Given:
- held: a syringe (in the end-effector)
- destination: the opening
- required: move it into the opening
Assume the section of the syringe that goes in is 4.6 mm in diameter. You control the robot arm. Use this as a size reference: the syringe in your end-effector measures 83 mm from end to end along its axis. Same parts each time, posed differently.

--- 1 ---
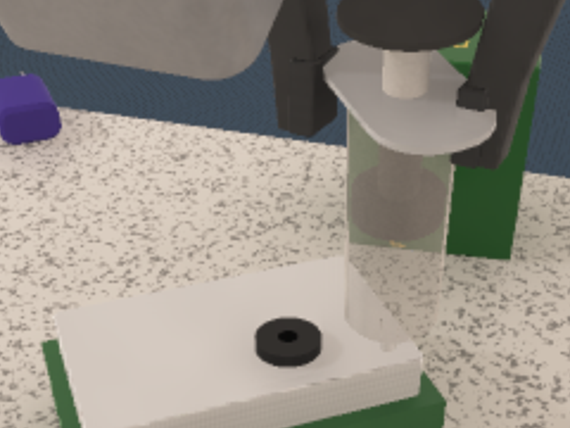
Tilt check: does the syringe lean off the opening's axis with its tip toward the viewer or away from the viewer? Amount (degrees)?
Away, 7°
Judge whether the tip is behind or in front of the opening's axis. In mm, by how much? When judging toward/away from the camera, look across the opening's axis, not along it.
In front, 10.2 mm
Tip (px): [388, 347]

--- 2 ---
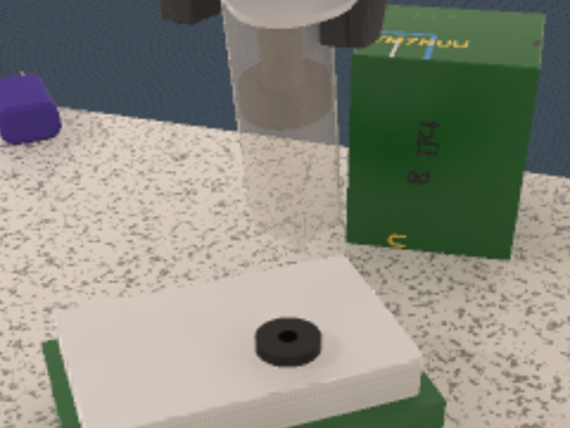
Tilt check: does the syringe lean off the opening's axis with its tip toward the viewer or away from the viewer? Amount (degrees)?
Away, 8°
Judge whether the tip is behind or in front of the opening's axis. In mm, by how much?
Behind, 5.8 mm
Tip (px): [298, 248]

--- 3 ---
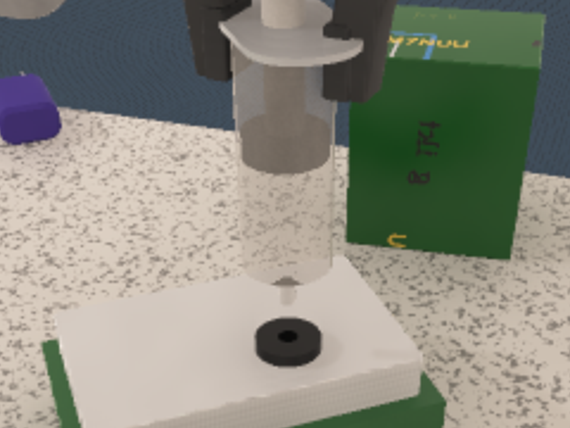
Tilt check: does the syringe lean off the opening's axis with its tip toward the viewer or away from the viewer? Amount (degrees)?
0°
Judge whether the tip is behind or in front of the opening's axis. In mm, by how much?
0.0 mm
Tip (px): [287, 301]

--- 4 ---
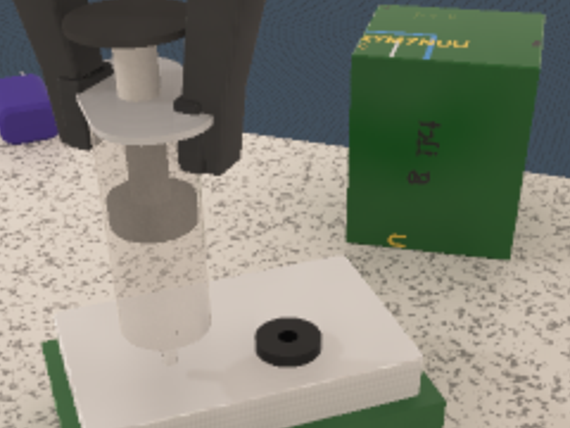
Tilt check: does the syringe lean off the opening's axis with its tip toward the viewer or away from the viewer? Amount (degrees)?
0°
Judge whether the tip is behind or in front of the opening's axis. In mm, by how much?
In front, 7.7 mm
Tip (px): [170, 361]
